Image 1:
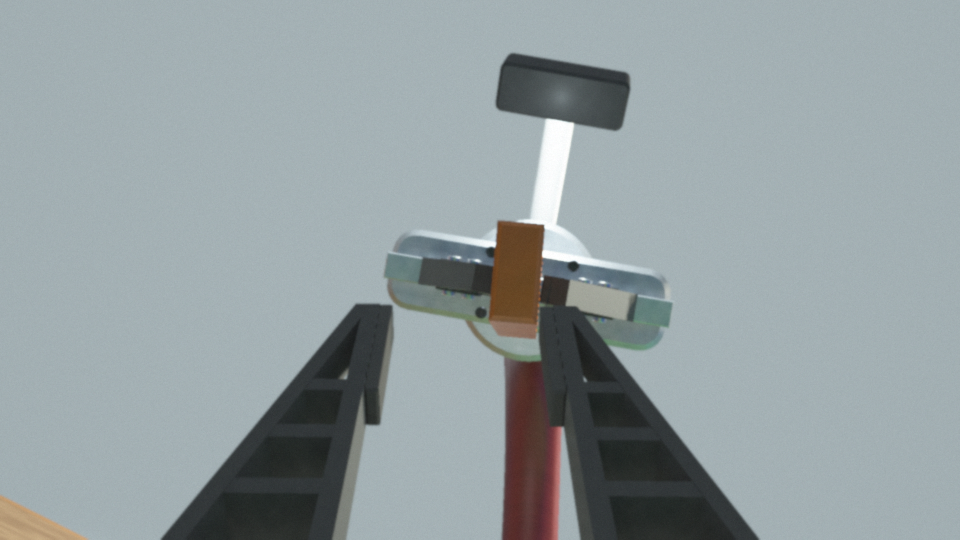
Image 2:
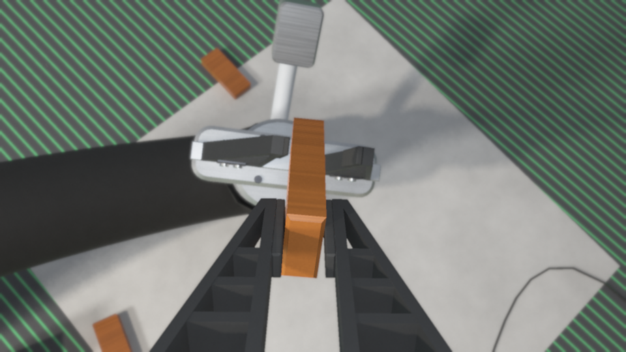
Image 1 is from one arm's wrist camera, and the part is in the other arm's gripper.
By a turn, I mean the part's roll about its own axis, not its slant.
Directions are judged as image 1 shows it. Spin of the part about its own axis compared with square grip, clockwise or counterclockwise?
counterclockwise
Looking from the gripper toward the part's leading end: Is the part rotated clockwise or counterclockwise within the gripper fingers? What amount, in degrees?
clockwise, 5°
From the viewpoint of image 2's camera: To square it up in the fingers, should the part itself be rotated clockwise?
no
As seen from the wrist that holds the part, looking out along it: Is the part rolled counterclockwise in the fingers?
no
